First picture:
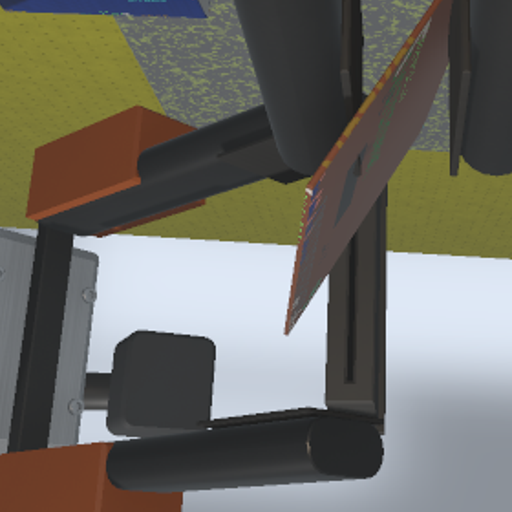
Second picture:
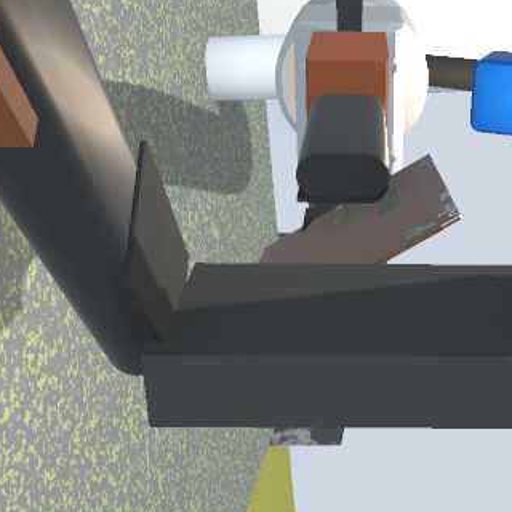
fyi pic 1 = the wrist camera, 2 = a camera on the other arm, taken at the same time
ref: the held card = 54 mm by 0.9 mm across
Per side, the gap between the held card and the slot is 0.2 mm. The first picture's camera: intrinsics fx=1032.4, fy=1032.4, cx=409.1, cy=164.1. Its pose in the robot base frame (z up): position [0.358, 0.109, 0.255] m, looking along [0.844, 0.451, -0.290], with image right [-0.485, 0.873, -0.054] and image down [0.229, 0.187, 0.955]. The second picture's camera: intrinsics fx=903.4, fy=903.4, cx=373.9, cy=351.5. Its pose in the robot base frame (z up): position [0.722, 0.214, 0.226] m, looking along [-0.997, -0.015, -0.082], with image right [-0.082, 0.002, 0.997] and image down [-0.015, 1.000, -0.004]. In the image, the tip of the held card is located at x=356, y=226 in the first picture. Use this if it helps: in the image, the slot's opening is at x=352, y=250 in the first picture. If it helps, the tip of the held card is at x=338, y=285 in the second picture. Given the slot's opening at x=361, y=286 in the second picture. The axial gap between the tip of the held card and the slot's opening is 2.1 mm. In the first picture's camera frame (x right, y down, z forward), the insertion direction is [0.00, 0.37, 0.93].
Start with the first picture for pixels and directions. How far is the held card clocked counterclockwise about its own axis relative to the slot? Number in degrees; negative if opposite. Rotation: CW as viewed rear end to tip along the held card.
-30
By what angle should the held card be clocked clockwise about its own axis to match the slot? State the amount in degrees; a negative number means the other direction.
-30
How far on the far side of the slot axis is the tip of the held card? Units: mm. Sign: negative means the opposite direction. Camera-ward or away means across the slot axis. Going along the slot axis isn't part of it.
4.2
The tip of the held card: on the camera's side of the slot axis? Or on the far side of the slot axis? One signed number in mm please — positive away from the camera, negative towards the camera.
4.2
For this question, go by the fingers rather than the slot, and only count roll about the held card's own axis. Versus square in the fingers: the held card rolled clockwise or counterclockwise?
Clockwise
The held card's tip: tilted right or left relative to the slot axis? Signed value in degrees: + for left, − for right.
8
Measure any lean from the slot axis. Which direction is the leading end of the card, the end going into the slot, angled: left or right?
left
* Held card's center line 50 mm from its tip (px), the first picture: x=385, y=133
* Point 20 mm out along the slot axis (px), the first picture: x=347, y=219
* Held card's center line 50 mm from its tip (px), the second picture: x=343, y=230
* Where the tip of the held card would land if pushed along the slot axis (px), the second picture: x=338, y=290
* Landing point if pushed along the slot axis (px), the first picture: x=356, y=229
